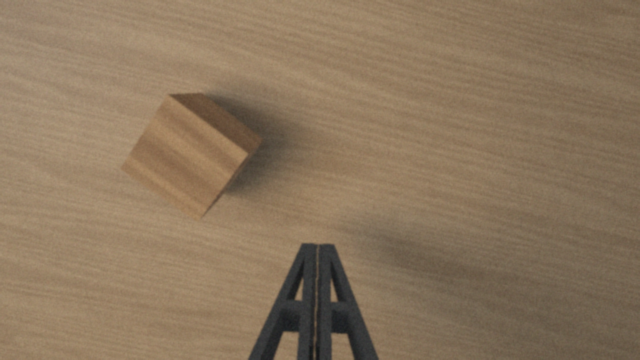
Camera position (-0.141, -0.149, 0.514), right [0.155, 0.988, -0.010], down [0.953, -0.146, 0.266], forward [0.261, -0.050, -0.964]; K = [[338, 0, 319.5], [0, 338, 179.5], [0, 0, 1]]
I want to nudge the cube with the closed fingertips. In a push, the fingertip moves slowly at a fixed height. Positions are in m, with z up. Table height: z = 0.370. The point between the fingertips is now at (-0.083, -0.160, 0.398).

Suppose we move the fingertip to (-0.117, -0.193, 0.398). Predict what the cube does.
It slides along with almost no turn.

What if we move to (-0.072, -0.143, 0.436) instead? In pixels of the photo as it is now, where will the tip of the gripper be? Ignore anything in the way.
(384, 343)

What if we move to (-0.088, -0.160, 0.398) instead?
(315, 237)
